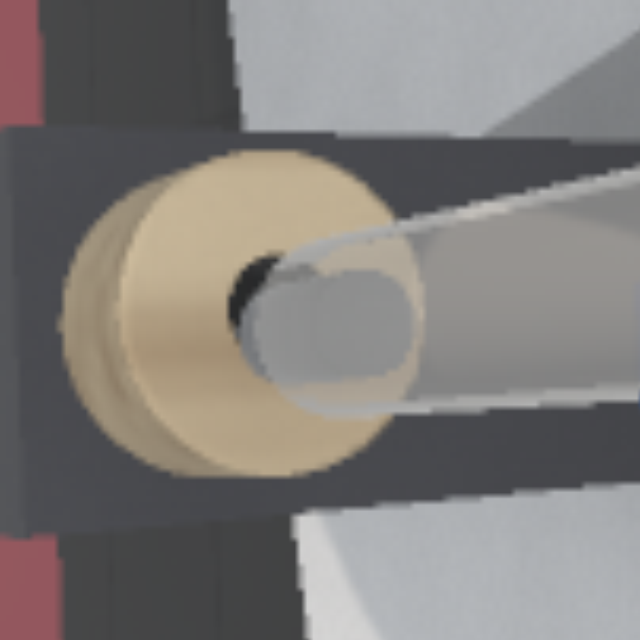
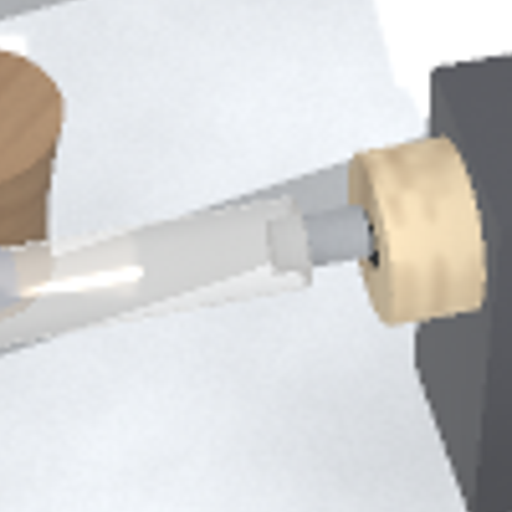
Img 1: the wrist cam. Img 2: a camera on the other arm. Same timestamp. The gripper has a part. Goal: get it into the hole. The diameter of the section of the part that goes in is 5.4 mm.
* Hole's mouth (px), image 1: [282, 310]
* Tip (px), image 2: [364, 230]
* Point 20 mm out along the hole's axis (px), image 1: [467, 275]
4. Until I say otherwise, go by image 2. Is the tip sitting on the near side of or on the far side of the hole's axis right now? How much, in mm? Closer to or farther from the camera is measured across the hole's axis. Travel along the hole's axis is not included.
Far side, 1 mm
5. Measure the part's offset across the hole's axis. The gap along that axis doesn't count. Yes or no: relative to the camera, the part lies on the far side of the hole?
Yes
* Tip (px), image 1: [284, 334]
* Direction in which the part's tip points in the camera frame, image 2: [0.96, -0.16, 0.22]
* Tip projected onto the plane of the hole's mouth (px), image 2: [366, 230]
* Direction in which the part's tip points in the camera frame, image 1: [-0.57, 0.10, 0.81]
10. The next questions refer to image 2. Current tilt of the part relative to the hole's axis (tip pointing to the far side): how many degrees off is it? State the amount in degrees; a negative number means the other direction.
0
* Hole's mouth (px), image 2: [369, 239]
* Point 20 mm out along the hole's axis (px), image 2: [172, 277]
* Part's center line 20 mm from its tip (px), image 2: [167, 266]
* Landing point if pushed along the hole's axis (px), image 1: [283, 335]
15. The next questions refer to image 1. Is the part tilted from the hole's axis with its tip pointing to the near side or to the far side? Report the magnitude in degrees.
0°
